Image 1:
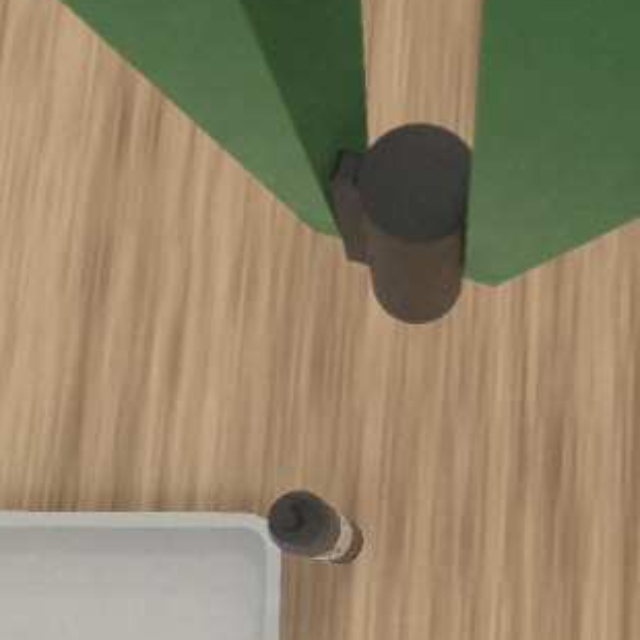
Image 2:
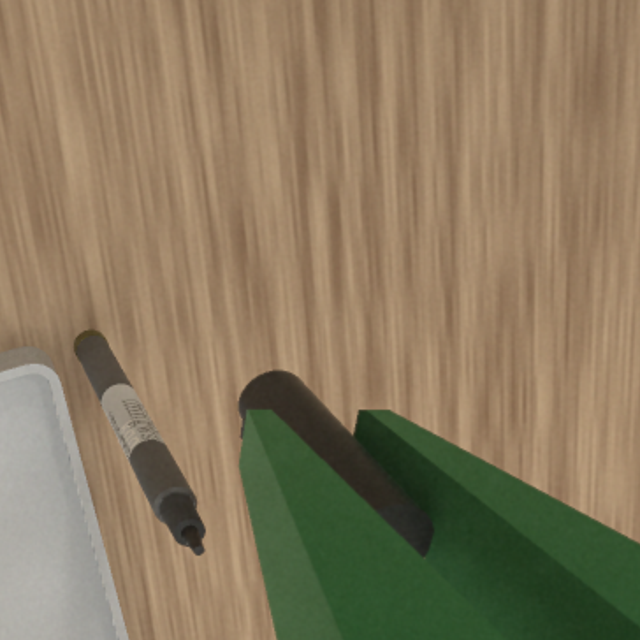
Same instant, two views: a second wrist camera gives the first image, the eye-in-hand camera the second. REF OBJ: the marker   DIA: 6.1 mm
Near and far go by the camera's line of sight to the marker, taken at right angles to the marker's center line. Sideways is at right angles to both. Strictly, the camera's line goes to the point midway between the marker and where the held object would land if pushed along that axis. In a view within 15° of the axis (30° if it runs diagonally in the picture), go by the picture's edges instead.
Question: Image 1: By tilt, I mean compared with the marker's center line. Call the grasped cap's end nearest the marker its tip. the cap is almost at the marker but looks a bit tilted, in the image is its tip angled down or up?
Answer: its tip is angled up.
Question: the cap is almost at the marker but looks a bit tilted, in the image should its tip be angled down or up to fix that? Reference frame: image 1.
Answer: its tip should be angled down.
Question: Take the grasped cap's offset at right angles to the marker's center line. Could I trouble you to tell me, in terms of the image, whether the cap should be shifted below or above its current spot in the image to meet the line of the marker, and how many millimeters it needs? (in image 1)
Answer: Below, 26.3 mm
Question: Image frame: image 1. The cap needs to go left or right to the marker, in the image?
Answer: Left
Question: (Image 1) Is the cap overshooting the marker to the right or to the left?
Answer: right
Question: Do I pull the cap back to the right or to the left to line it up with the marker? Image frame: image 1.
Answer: left
